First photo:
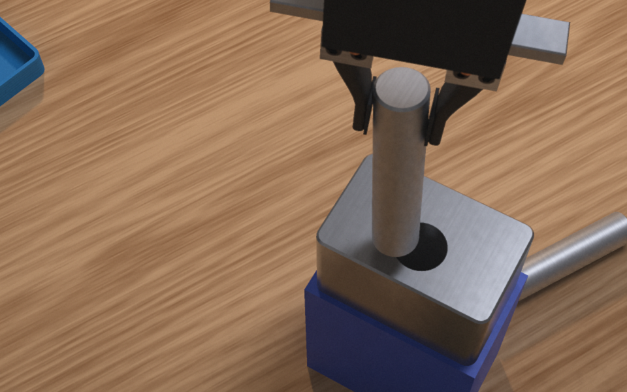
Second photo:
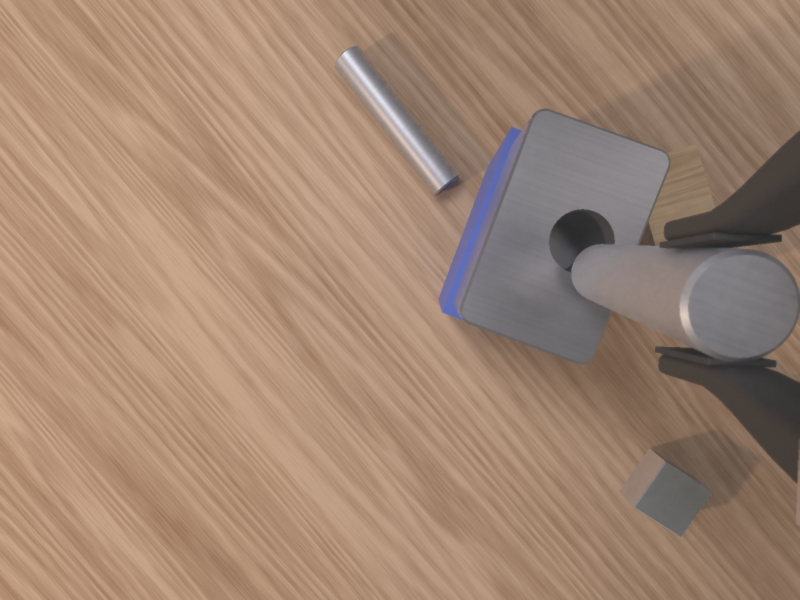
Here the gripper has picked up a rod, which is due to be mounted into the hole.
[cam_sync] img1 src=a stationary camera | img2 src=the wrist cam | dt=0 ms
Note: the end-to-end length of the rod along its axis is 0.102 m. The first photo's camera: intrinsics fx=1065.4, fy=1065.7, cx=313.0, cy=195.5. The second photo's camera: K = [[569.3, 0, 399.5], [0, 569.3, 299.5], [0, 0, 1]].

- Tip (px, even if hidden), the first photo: (395, 237)
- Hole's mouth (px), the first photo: (420, 246)
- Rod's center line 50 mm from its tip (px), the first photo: (398, 171)
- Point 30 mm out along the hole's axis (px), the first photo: (426, 213)
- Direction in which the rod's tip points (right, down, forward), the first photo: [0.04, 0.54, 0.84]
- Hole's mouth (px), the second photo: (581, 241)
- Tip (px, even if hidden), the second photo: (600, 272)
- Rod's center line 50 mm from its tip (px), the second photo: (645, 283)
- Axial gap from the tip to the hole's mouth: 11.5 mm
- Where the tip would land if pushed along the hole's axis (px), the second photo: (590, 272)
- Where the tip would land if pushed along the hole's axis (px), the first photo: (393, 249)
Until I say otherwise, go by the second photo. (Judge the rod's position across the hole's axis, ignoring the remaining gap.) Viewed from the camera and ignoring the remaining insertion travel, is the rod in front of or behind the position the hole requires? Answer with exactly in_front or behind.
behind
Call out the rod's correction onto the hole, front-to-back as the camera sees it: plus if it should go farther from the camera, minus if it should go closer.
-2.9 mm
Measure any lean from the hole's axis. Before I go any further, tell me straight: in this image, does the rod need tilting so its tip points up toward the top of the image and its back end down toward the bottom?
No
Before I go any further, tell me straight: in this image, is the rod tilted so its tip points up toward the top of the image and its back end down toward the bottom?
Yes
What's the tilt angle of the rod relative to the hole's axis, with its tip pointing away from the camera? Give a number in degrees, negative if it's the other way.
+3
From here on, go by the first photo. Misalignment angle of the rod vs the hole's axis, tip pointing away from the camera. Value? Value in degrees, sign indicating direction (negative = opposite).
-3
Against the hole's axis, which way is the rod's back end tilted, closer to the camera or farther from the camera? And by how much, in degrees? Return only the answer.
Farther, 3°
